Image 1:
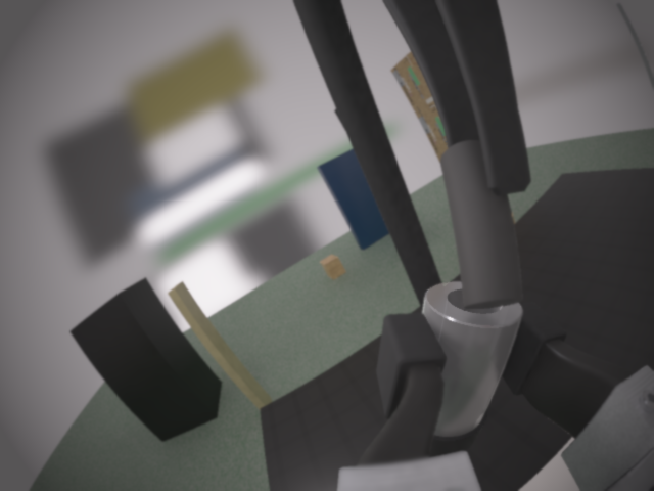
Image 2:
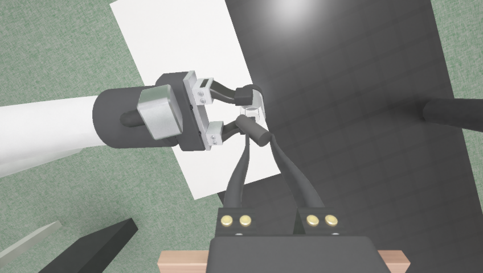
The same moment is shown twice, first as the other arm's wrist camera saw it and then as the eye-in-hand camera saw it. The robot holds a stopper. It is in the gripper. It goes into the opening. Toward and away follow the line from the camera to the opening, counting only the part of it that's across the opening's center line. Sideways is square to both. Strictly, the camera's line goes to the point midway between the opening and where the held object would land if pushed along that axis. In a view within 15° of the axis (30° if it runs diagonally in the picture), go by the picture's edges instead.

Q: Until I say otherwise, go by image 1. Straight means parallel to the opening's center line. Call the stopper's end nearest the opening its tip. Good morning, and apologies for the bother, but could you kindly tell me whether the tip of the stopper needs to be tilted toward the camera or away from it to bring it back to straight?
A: Away
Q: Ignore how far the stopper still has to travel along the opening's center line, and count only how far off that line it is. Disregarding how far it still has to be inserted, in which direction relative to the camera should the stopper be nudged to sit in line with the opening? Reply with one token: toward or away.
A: away
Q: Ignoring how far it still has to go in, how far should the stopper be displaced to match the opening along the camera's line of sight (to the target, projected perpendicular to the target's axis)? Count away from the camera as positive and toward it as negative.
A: +11 mm
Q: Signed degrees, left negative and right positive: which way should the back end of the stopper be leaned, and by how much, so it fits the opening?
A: +17°
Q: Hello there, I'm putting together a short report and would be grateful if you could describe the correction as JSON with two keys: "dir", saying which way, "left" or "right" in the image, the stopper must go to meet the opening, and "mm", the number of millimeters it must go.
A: {"dir": "left", "mm": 5}
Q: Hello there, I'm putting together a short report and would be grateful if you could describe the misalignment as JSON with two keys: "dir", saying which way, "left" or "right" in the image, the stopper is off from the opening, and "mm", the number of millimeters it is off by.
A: {"dir": "right", "mm": 5}
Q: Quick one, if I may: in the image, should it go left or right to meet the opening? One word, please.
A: left
